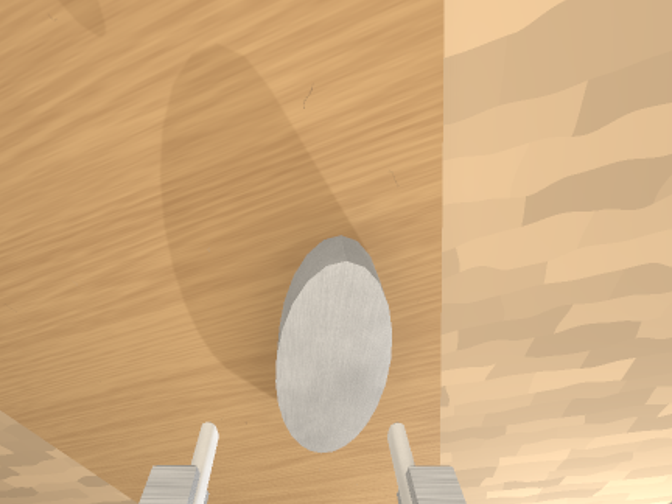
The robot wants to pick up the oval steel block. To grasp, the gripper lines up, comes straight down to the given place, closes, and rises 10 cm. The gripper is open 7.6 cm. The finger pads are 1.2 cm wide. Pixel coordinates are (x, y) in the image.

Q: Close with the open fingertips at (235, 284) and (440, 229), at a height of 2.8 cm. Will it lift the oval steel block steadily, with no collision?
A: No
